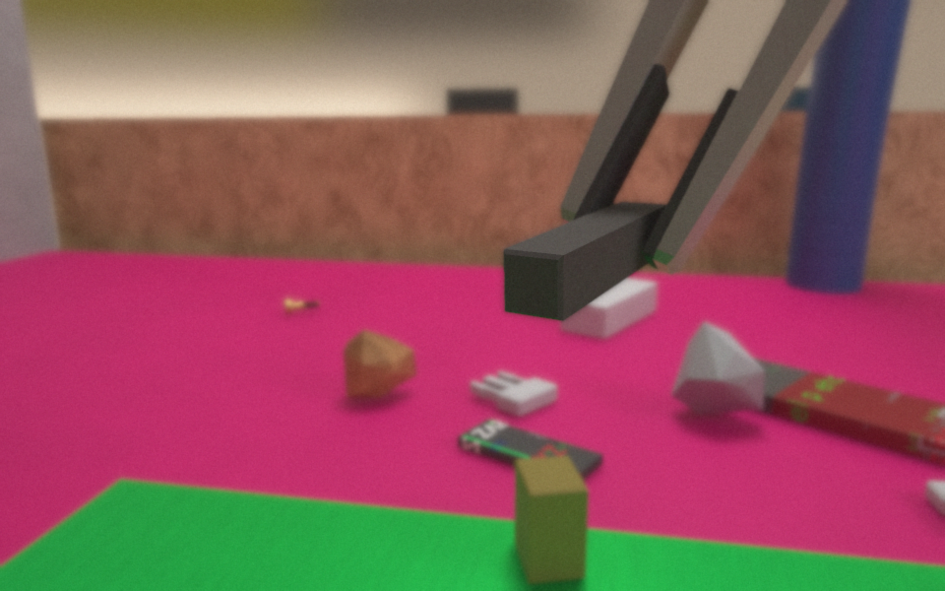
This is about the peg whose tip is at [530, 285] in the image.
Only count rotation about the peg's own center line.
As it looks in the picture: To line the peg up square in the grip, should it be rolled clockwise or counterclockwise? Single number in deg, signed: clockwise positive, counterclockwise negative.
19
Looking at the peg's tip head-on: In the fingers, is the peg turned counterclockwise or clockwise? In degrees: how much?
counterclockwise, 19°
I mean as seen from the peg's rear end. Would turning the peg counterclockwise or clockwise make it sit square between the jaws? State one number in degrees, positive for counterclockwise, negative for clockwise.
19
